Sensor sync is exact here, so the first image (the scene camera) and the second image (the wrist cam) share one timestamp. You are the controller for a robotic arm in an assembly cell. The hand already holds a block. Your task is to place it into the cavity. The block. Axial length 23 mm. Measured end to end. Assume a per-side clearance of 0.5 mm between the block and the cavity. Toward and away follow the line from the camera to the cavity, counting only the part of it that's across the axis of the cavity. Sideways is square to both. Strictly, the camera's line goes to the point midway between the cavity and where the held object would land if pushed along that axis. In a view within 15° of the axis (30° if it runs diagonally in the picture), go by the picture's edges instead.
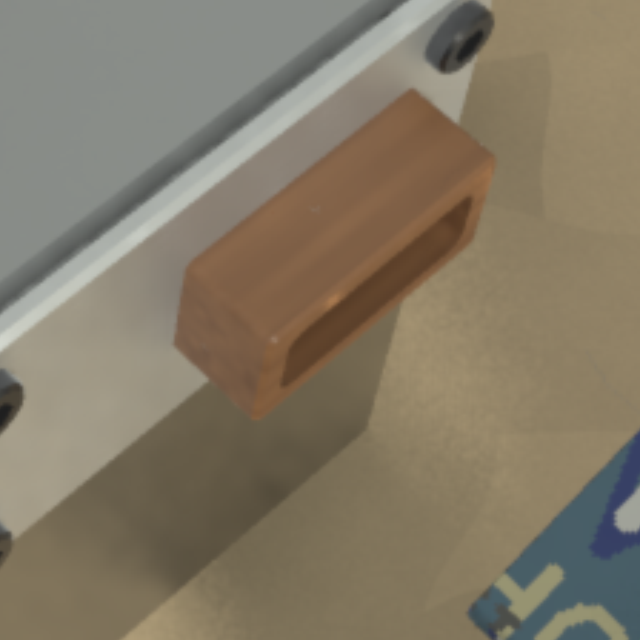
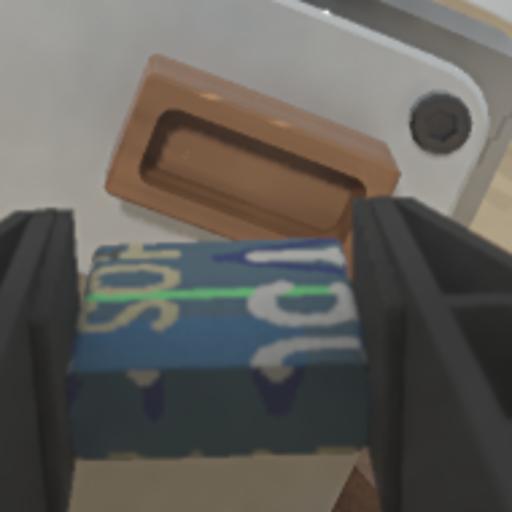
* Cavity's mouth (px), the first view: (378, 290)
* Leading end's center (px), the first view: (561, 521)
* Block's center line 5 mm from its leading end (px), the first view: (613, 569)
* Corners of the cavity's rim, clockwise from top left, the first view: (290, 341), (476, 188), (460, 242), (278, 394)
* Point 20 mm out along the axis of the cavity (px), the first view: (578, 467)
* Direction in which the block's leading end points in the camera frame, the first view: [-0.66, -0.61, 0.44]
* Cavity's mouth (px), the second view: (253, 181)
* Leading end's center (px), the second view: (218, 280)
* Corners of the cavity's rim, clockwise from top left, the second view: (163, 103), (371, 183), (338, 256), (133, 179)
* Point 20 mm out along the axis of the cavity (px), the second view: (263, 254)
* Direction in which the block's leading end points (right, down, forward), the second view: [0.01, -0.44, 0.90]
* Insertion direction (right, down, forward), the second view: [0.00, -0.42, 0.91]
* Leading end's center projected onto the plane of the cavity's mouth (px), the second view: (213, 198)
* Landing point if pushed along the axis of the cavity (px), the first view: (348, 330)

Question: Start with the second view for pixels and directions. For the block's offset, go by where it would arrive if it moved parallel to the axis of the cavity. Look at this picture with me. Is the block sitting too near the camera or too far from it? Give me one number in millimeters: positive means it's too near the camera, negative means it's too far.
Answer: -1.3 mm

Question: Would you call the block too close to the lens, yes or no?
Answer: No

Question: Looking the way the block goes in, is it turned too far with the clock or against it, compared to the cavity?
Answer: Against it

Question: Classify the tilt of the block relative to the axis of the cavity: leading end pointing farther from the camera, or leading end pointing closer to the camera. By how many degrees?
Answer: Closer, 1°
